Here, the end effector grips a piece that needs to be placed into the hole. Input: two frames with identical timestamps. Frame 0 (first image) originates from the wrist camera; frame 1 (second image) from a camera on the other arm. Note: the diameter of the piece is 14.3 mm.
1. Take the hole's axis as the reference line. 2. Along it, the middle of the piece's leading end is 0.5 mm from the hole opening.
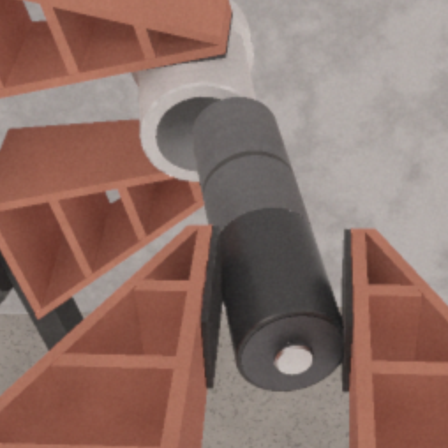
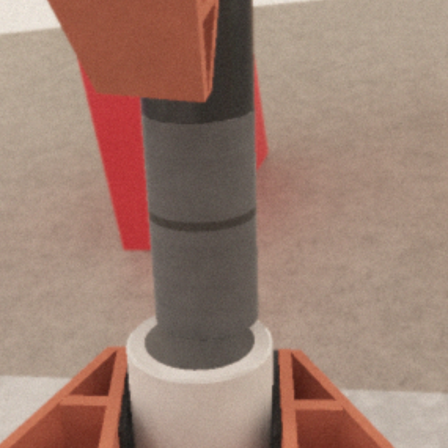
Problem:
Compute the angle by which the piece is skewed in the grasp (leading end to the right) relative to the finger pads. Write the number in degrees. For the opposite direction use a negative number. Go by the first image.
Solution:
-13
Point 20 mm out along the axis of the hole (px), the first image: x=211, y=213
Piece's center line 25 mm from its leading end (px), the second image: x=199, y=142
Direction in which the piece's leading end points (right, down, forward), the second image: [0.04, 0.90, 0.43]
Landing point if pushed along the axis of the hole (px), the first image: x=234, y=131
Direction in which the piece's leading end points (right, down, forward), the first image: [-0.19, -0.59, 0.79]
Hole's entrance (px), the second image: x=199, y=340
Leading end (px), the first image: x=234, y=133
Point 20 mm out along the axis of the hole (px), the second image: x=194, y=202
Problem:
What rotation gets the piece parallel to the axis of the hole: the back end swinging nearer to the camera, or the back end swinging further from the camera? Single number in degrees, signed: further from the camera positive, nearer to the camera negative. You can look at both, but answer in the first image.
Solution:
1
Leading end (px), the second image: x=207, y=317
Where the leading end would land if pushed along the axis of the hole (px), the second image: x=207, y=320
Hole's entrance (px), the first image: x=201, y=135
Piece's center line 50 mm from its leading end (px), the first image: x=292, y=354
